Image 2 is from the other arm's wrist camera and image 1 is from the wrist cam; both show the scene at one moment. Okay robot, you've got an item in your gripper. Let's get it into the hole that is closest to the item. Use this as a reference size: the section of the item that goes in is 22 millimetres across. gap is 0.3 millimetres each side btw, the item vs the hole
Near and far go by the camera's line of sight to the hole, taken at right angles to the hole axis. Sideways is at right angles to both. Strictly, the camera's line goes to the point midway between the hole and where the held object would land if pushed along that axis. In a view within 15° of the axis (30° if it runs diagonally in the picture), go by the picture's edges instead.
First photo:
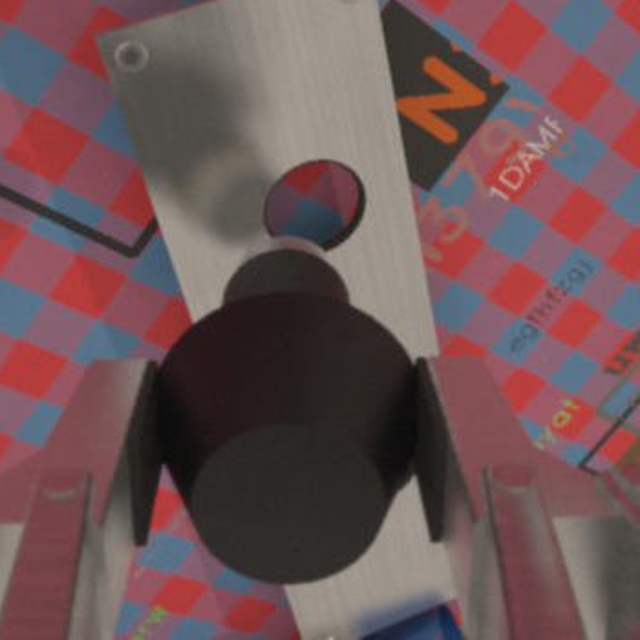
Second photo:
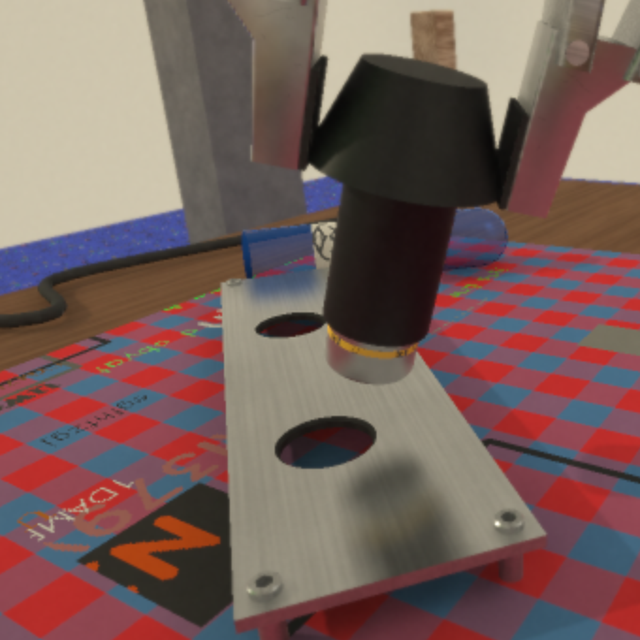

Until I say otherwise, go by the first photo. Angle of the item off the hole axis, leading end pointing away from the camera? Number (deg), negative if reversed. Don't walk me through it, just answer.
13.4
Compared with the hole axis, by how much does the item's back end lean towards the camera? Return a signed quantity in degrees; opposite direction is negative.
13.4
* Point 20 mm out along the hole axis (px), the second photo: (315, 365)
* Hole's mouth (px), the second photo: (326, 440)
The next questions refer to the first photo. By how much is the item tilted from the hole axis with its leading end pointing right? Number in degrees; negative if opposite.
10.4
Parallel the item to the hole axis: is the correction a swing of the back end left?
No
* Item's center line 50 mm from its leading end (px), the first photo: (287, 420)
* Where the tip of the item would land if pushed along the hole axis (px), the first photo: (265, 244)
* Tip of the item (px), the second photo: (368, 360)
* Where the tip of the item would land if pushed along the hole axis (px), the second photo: (375, 421)
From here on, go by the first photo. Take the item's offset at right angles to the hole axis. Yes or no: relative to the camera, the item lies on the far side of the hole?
Yes
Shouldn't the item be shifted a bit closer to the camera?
Yes
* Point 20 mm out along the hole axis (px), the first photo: (344, 251)
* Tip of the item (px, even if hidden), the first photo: (285, 282)
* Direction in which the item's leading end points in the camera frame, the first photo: [-0.01, -0.32, 0.95]
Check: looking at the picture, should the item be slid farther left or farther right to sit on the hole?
Farther right
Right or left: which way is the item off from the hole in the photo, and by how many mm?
Left, 14 mm
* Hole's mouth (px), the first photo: (315, 208)
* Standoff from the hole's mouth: 17 mm
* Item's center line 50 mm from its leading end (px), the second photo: (406, 164)
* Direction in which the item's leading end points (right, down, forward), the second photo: [-0.22, 0.88, 0.41]
